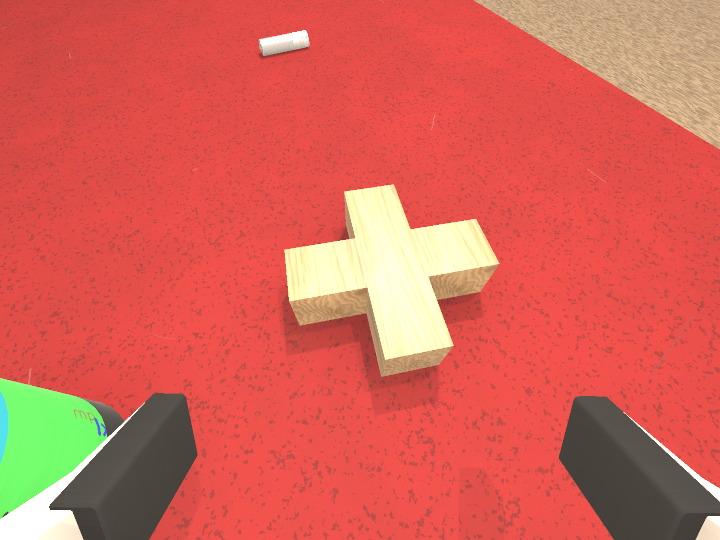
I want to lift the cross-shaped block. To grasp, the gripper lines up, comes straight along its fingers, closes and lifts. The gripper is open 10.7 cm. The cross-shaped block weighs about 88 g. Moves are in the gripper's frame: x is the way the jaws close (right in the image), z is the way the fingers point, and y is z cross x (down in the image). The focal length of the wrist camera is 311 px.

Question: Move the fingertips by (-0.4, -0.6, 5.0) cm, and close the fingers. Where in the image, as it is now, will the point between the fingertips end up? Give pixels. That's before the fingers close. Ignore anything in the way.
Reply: (364, 326)

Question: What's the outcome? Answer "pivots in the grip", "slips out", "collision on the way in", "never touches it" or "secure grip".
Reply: secure grip

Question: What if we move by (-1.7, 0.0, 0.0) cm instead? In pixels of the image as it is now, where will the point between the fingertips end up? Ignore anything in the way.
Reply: (319, 426)

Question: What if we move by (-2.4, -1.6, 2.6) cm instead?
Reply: (307, 332)
